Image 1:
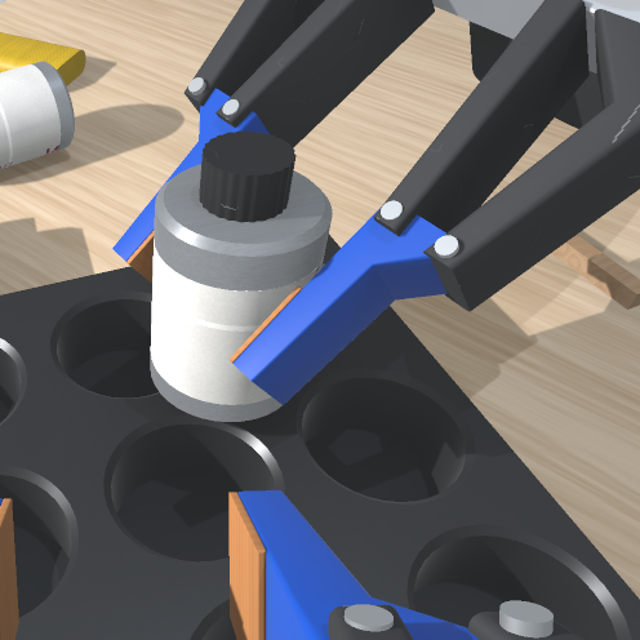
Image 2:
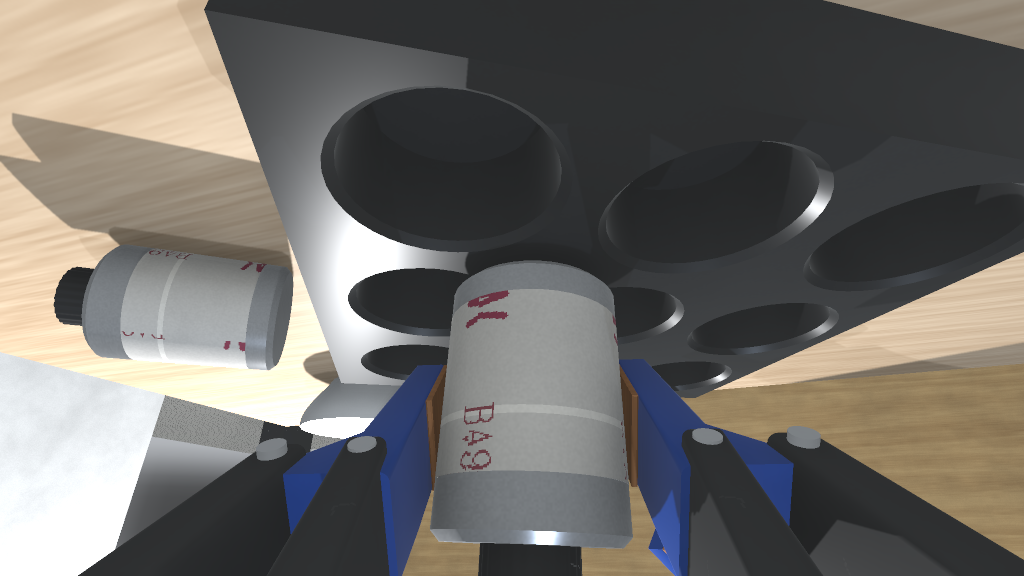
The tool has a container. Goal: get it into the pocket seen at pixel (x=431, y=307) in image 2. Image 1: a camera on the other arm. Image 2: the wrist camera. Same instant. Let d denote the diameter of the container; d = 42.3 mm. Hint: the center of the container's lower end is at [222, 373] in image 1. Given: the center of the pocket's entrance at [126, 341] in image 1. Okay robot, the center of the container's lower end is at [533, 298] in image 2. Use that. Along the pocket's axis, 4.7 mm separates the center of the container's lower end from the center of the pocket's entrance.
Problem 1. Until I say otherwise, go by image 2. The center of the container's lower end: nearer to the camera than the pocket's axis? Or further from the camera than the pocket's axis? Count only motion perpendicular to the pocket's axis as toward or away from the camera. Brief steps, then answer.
Image 2: leading end at [533, 298], pocket at [431, 307]
Image 1: leading end at [222, 373], pocket at [126, 341]
Let g be the gap along the axis, d the offset away from image 2's camera, and s the offset to the right in image 2
s ≈ 29.1 mm
In image 2 it looks -4.1 mm out along the axis: 0.91 g + 0.41 d - 0.05 s = -4.1
In image 1 it looks 28.1 mm across the axis (right is positive): -0.89 d + 0.45 s = 28.1
Solving: g = 4.7 mm, d = -16.9 mm
Final answer: nearer
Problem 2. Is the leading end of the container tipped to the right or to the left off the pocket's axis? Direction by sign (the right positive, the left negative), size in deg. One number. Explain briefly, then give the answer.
Leading end at [533, 298]
50 mm back along its center line: [530, 501]
If it were straight, that would be at [541, 502]
The difference has a component of 11.8 px to the left
At about 4.53 px/mm, that's 11.8 / 4.53 = 2.6 mm
Its back end leans asin(2.6 / 50) = 3° that way, so its leading end points to the right
Final answer: 3
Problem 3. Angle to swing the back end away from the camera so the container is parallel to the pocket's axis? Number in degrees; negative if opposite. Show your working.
If it were straight, the container would be seen about 64° from end-on
It's seen about 62° from end-on
Its back end leans 64 - 62 = 2° nearer to the camera, so its leading end points further from the camera
Final answer: 2
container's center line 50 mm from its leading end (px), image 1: [239, 227]
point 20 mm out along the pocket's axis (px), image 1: [125, 293]
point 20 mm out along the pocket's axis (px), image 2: [426, 371]
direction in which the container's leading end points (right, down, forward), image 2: [0.03, -0.87, 0.49]
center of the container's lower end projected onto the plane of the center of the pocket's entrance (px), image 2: [532, 283]
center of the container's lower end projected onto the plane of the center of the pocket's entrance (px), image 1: [221, 384]
